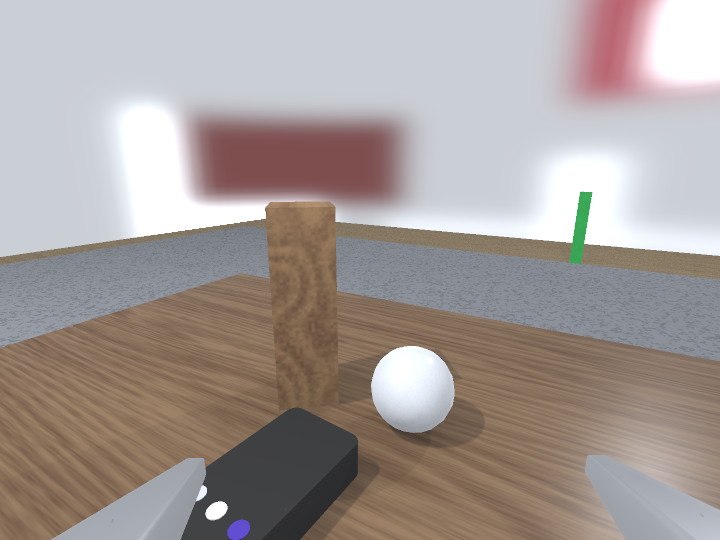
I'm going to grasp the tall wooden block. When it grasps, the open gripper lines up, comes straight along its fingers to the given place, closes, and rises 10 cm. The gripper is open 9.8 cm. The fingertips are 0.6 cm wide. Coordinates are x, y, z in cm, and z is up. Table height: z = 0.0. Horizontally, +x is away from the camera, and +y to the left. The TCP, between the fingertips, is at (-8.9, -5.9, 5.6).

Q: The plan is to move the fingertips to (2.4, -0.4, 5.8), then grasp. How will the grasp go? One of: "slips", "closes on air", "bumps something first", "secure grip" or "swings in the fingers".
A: secure grip

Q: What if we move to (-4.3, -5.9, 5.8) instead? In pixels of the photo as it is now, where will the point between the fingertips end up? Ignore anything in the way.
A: (384, 366)

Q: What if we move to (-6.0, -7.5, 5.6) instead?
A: (436, 397)
